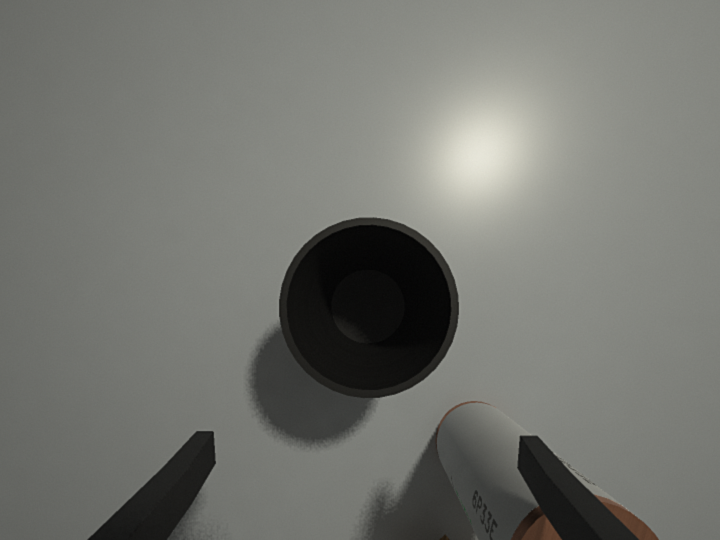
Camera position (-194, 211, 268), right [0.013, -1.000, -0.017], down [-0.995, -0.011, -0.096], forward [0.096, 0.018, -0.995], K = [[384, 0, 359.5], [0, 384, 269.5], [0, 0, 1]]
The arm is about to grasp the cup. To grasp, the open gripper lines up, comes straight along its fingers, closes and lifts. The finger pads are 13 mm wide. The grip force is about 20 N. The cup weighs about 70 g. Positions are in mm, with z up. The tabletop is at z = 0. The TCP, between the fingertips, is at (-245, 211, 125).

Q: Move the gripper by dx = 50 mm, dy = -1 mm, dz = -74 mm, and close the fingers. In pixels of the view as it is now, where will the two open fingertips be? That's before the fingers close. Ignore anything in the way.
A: (272, 307) and (464, 308)

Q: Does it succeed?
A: Yes

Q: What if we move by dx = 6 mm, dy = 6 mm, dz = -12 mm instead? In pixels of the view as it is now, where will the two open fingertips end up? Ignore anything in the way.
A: (211, 419) and (488, 423)

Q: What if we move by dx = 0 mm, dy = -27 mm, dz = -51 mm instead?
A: (310, 411) and (532, 413)

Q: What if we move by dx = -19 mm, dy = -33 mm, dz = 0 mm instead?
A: (305, 505) and (616, 510)

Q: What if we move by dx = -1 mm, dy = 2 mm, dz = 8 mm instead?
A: (198, 460) and (520, 464)
